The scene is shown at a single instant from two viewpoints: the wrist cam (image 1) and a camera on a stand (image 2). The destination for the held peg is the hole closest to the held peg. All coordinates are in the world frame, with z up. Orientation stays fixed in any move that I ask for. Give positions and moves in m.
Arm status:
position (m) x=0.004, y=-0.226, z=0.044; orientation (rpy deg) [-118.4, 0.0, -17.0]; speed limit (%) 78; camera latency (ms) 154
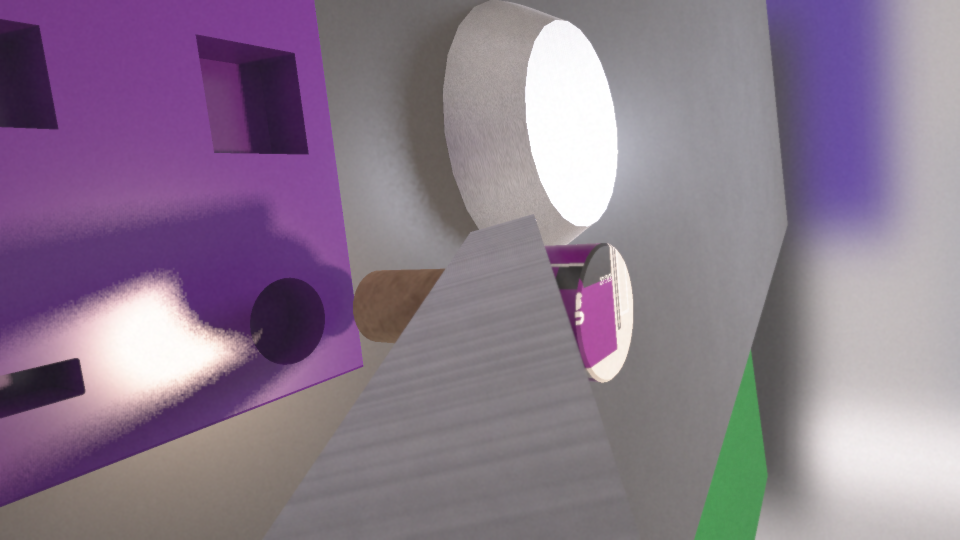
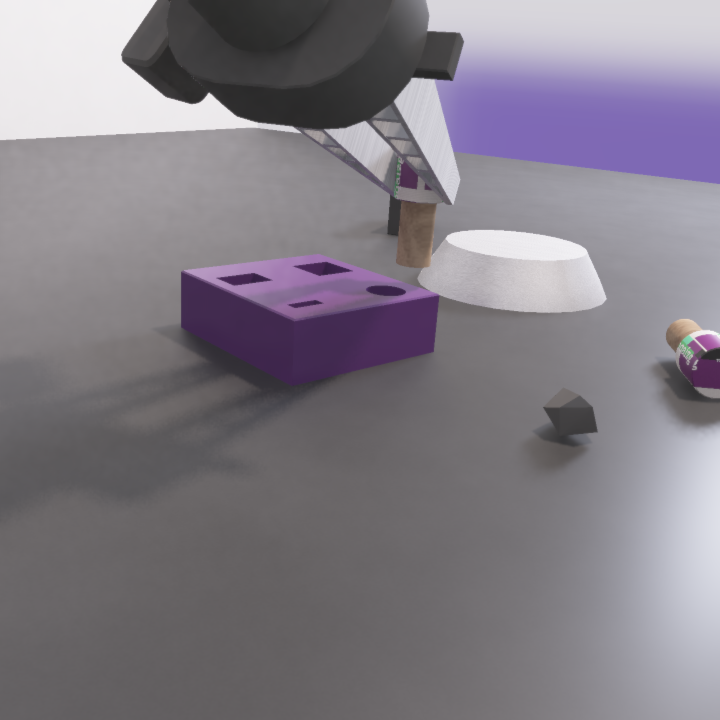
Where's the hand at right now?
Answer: x=0.004, y=-0.226, z=0.044
